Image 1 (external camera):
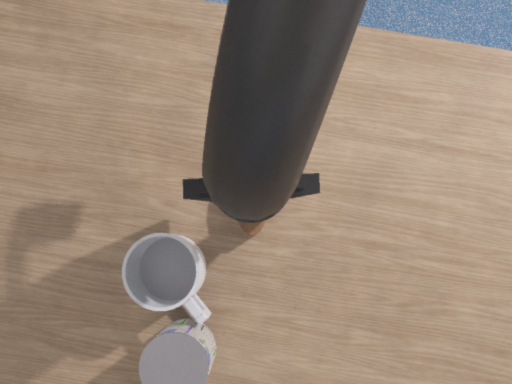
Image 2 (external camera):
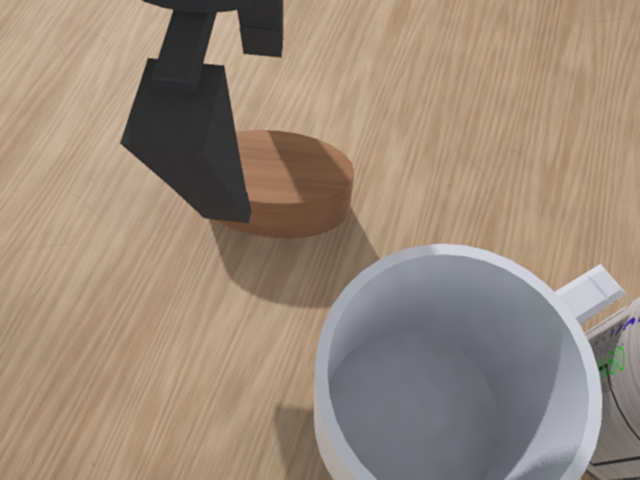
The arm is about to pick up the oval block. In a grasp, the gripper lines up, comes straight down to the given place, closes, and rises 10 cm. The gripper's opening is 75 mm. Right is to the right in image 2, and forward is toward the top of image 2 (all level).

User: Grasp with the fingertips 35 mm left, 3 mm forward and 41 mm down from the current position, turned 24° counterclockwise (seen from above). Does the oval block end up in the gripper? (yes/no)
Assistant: no
